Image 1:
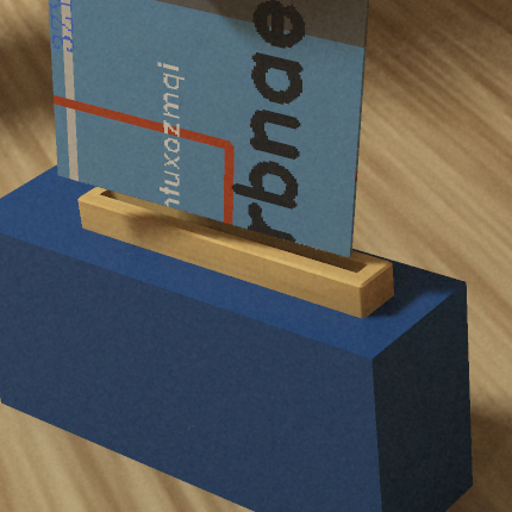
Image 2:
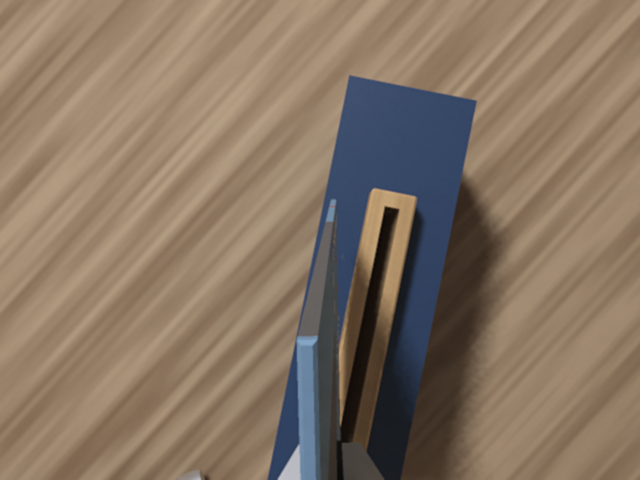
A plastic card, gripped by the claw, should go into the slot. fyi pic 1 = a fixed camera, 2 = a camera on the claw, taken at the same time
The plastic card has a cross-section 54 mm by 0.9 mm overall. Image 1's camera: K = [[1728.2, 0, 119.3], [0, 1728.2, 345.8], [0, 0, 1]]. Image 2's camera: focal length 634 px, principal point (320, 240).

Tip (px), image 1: (199, 214)
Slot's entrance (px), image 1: (225, 227)
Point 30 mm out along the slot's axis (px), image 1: (206, 62)
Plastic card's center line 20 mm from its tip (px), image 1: (199, 108)
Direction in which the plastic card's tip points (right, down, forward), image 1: [0.03, 0.79, 0.61]
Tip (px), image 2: (336, 346)
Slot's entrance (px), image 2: (363, 351)
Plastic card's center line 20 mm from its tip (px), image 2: (335, 386)
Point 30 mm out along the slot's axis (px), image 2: (375, 386)
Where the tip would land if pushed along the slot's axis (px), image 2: (335, 342)
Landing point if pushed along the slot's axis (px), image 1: (202, 240)

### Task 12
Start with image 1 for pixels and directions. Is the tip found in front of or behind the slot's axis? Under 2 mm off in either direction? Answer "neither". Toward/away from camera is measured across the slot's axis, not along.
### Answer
In front

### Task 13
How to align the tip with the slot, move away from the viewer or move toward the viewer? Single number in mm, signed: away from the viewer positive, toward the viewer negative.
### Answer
3.6

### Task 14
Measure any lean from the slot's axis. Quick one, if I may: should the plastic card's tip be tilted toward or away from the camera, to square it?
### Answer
Toward

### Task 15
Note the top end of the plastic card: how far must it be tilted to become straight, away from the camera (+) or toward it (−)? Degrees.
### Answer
5°

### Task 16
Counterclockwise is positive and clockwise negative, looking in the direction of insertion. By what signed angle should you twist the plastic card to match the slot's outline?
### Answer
-12°

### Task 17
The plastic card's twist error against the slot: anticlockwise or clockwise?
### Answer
The twist error is anticlockwise.

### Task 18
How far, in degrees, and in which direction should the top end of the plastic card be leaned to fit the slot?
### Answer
6° to the left

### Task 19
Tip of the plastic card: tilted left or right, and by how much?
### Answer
Left by 6°

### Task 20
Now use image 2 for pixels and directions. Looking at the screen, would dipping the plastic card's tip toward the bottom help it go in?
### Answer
Yes

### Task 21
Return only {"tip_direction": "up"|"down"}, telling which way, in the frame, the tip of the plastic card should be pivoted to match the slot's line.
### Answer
{"tip_direction": "down"}
